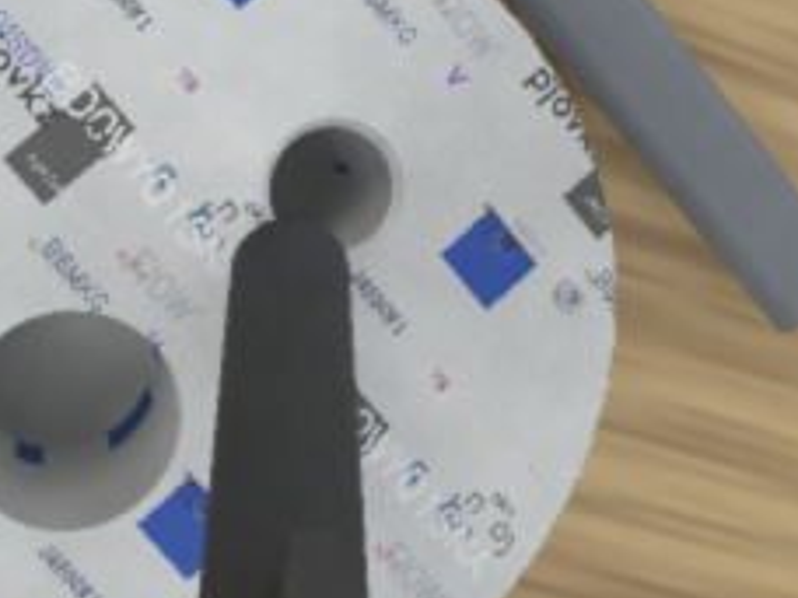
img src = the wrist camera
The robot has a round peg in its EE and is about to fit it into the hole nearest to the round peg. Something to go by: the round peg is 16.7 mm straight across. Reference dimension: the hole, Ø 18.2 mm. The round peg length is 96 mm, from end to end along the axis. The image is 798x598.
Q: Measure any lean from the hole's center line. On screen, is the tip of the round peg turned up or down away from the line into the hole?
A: up
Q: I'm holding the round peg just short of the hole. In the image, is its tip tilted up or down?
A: Up
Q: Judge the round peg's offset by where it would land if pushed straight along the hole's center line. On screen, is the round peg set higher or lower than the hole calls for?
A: lower
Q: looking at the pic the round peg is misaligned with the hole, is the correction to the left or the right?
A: to the right
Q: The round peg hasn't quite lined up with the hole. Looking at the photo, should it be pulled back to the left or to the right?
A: It should be pulled back to the right.
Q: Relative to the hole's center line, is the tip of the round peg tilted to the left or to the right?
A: Right
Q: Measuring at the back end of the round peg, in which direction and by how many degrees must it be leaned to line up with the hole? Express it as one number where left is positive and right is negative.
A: -11°
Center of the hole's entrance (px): (333, 191)
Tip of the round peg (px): (289, 271)
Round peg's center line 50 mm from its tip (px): (285, 498)
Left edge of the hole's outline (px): (270, 192)
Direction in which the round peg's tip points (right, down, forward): [0.00, -0.36, 0.93]
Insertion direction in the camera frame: [-0.20, -0.05, 0.98]
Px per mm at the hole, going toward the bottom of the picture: 7.0
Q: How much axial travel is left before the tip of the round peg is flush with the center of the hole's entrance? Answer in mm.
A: Can't tell exactly from nearly end-on: about 0 to 13 mm. A side view would help.
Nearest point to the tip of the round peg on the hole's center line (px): (338, 194)
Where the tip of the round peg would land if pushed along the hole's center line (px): (285, 267)
